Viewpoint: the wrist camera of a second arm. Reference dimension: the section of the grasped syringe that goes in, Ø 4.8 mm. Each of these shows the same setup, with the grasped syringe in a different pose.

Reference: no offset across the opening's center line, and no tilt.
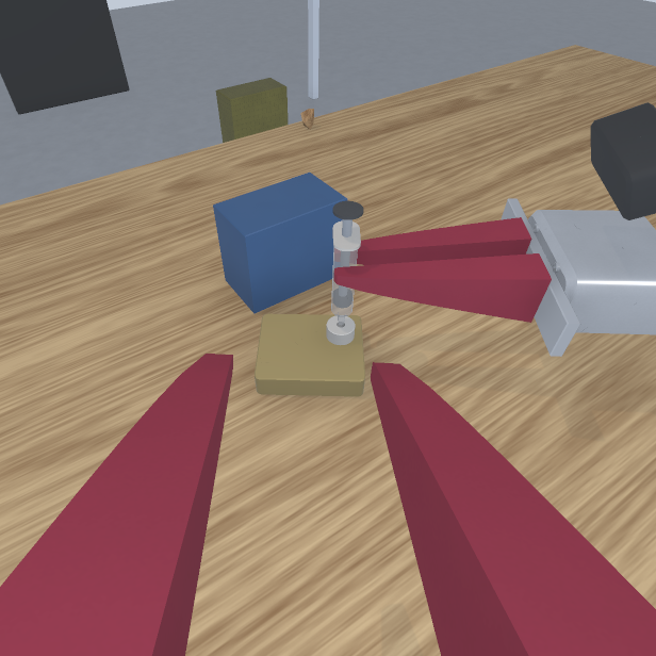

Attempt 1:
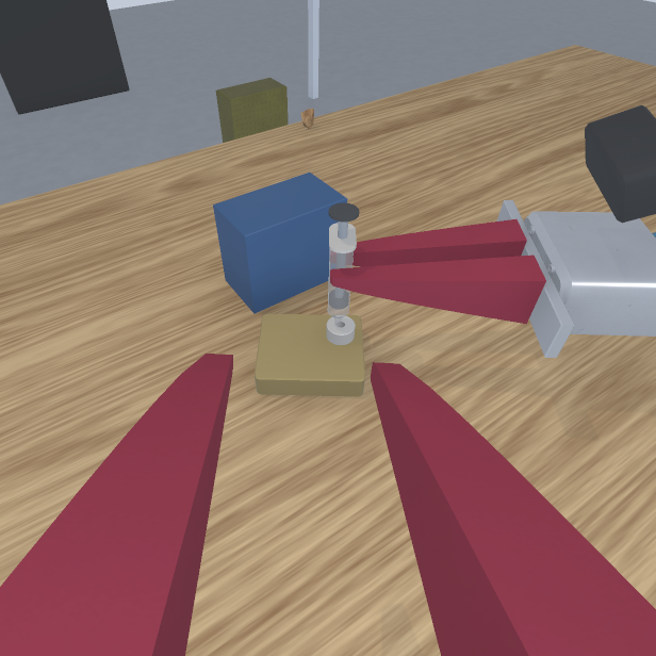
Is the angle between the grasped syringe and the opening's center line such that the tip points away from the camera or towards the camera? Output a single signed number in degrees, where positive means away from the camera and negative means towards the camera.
0
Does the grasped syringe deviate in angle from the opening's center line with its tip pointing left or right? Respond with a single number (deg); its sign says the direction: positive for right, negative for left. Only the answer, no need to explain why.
0

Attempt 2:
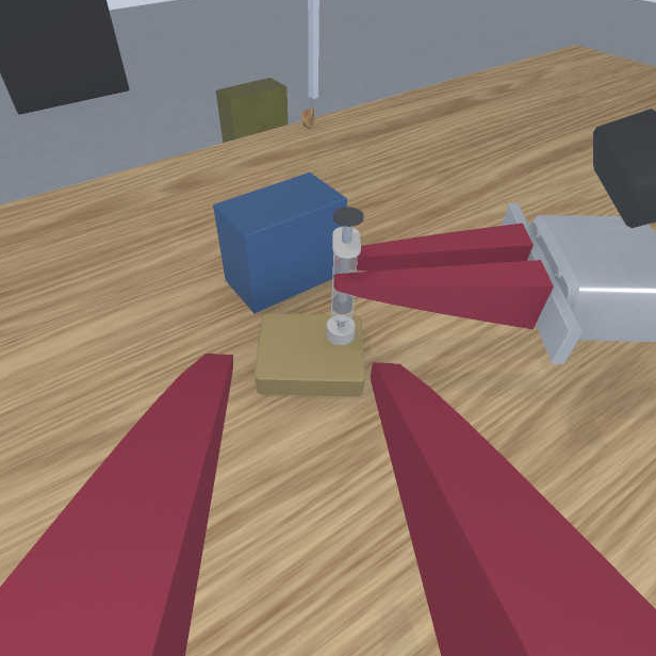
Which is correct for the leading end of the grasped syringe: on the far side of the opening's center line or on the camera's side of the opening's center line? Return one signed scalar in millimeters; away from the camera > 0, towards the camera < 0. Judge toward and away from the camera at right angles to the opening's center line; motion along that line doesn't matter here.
-4.2
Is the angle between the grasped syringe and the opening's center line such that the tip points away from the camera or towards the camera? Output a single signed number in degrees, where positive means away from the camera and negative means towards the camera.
0
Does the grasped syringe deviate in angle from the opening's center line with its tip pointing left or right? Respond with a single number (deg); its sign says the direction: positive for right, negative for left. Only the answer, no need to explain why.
0
